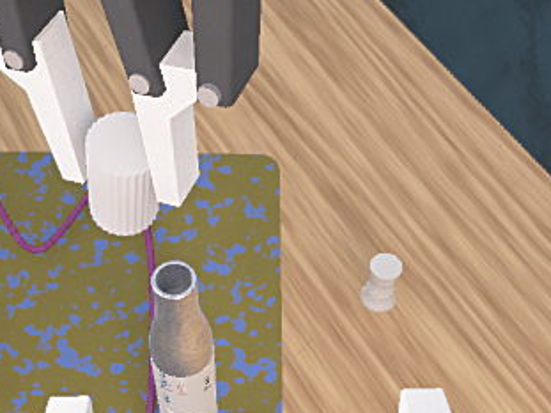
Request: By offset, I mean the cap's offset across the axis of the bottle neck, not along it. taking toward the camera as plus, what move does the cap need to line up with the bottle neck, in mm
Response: +8.2 mm

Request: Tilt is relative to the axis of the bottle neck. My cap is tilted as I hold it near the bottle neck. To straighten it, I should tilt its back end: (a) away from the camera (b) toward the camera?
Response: a

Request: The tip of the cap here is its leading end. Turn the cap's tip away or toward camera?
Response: toward

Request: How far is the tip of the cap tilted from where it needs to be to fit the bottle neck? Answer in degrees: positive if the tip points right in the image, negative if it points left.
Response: -5.6°

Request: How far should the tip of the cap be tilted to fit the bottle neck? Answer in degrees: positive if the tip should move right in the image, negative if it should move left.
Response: +5.6°

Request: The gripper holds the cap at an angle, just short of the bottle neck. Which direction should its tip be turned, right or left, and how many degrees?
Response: Right, 5.6 degrees

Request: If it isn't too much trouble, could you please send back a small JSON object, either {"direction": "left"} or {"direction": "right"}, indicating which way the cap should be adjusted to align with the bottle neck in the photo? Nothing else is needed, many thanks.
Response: {"direction": "right"}

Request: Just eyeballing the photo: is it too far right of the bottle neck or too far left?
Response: It's too far left.

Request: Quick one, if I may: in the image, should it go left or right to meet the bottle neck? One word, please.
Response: right
